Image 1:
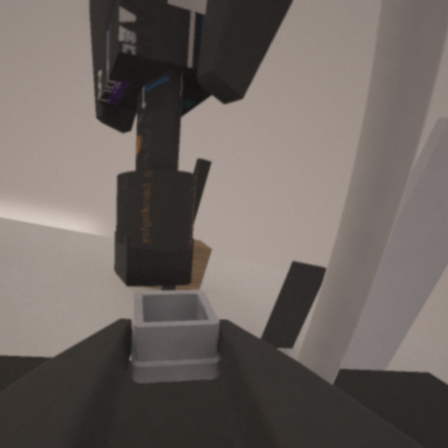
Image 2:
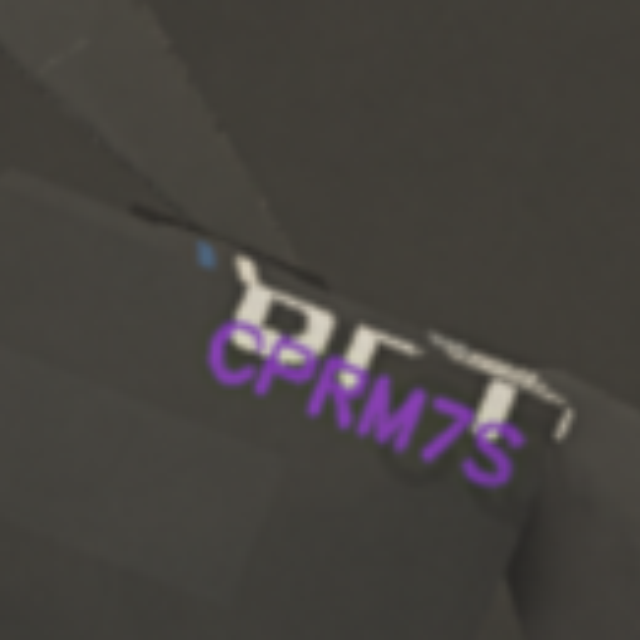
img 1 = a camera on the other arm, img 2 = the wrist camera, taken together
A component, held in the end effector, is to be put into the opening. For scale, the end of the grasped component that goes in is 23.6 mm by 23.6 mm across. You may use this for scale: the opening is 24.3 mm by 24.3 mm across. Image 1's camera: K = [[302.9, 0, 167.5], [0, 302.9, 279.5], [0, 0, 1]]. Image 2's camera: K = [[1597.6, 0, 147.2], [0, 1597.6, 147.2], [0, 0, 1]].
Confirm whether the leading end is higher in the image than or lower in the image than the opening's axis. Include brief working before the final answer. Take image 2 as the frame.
Leading end at (189, 330), opening at (165, 393)
Gap along the axis ≈ 12.5 mm
Pushed straight in, it lands at (197, 326)
Its miss has a component of 66.9 px up in the image
Scale that way ≈ 8.03 px/mm
Offset = 66.9 / 8.03 = 8.3 mm
Answer: Higher

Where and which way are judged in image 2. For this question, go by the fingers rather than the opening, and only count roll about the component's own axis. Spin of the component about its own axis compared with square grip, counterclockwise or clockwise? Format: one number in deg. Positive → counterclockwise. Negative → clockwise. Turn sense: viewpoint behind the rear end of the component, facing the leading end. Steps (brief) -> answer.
Across its leading end, its midline runs from (100, 295) to (277, 365)
Square in the fingers, that would run from (93, 329) to (284, 331)
So it's rolled about 21° clockwise
Answer: -21

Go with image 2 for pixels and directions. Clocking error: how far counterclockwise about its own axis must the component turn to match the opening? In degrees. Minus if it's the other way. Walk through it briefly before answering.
Across its leading end, its midline runs from (100, 295) to (277, 365)
Matched to the opening, that would run from (111, 276) to (267, 385)
So it's rolled about 13° counterclockwise
Answer: -13

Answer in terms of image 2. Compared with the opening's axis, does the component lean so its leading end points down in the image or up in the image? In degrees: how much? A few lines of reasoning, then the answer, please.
Leading end at (189, 330)
50 mm back along its center line: (189, 430)
If it were straight, that would be at (140, 354)
The difference has a component of 75.9 px down in the image
At about 11.66 px/mm, that's 75.9 / 11.66 = 6.5 mm
Its rear end leans asin(6.5 / 50) = 7° that way, so its leading end points up in the image
Answer: 7 degrees up
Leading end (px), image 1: (150, 279)
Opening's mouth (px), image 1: (172, 306)
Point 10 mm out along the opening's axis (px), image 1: (173, 283)
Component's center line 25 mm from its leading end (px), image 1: (153, 211)
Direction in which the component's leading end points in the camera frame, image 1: [-0.05, 0.97, 0.22]
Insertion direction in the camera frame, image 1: [-0.01, 0.93, 0.36]
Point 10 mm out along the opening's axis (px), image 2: (157, 399)
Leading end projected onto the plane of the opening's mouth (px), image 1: (150, 308)

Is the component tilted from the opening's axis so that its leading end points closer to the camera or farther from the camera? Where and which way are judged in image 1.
Closer

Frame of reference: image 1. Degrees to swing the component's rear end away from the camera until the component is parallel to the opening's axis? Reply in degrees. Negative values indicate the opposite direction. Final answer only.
-9
